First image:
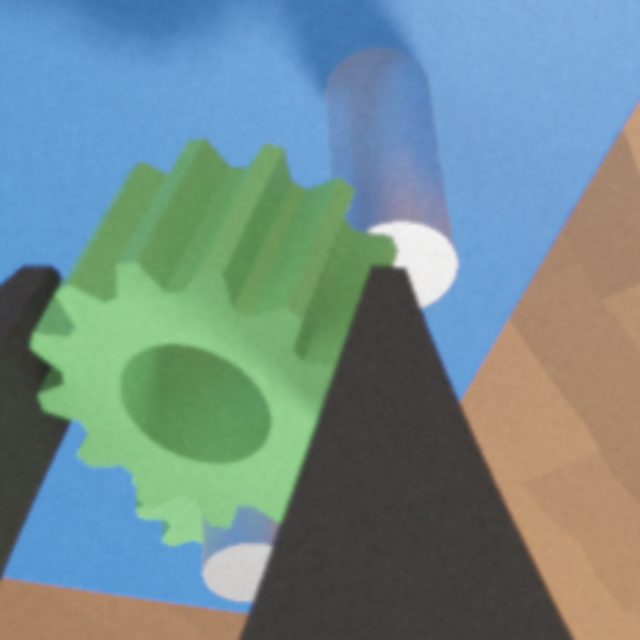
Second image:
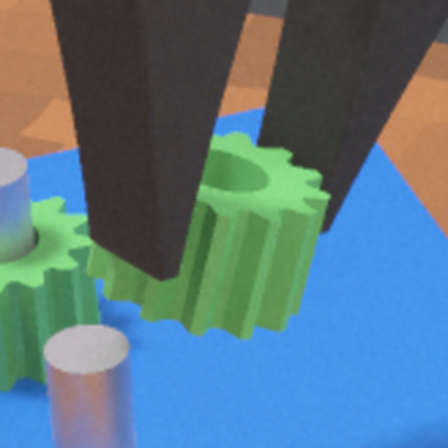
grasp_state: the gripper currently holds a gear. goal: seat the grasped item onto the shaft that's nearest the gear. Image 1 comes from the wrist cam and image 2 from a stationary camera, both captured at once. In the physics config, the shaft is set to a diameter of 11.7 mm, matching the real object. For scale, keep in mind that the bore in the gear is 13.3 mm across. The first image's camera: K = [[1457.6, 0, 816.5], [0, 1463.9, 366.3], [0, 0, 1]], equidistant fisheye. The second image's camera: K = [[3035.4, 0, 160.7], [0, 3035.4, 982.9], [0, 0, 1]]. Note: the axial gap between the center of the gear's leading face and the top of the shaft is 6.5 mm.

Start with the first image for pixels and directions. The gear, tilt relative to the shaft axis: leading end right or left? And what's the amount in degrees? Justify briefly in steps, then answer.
Leading end at x=251, y=274
10 mm back along its center line: x=219, y=348
If it were straight, that would be at x=253, y=355
The difference has a component of 33.8 px left
At about 11.53 px/mm, that's 33.8 / 11.53 = 2.9 mm
Its tail end leans asin(2.9 / 10) = 17° that way, so its leading end points right
=> 17° right
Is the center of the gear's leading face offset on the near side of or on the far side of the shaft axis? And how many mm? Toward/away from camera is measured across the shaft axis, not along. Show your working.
The first image: leading end at x=251, y=274, shaft at x=396, y=269
The second image: leading end at x=192, y=287, shaft at x=86, y=348
Let g be the gap along the axis, d the offset away from the first image's camera, and s the offset to the right in the first image
s ≈ -13.7 mm
In the first image it looks -1.2 mm out along the axis: 0.68 g + 0.73 d + 0.05 s = -1.2
In the second image it looks 15.0 mm across the axis (right is positive): -0.59 d - 0.81 s = 15.0
Solving: g = 6.3 mm, d = -6.6 mm
=> 6.6 mm to the near side
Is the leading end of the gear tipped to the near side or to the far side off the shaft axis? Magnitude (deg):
4° to the far side
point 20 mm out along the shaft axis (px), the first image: x=416, y=425
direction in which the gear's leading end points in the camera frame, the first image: [0.00, -0.67, 0.74]
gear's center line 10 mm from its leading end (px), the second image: x=209, y=219
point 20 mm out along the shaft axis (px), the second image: x=75, y=220
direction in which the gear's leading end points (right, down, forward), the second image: [-0.21, 0.78, 0.60]
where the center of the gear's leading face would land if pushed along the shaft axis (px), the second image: x=195, y=328
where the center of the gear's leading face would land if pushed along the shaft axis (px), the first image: x=251, y=226
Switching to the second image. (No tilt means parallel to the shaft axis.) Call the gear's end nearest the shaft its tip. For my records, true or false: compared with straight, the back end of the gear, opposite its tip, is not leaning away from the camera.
False
